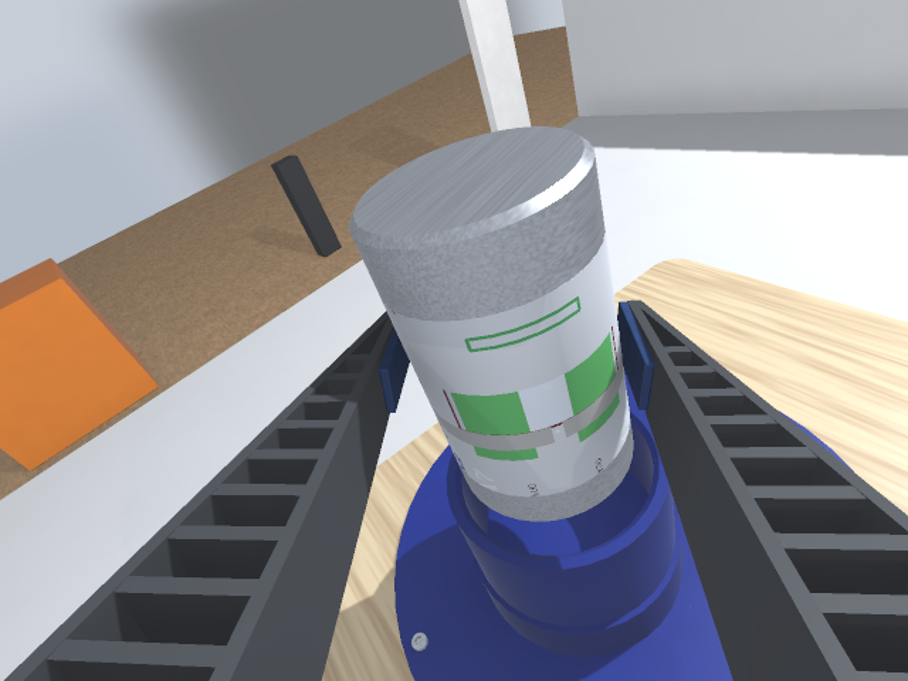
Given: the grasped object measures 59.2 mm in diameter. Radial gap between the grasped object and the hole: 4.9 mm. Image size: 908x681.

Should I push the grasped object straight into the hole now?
Yes. It's lined up and straight, so push it straight in.
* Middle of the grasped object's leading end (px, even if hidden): (544, 448)
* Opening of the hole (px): (551, 462)
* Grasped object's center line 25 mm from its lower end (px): (530, 398)
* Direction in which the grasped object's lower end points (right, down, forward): [0.29, 0.75, 0.59]
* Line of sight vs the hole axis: 38°
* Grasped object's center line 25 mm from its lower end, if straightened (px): (530, 399)
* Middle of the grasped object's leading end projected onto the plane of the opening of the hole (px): (550, 465)
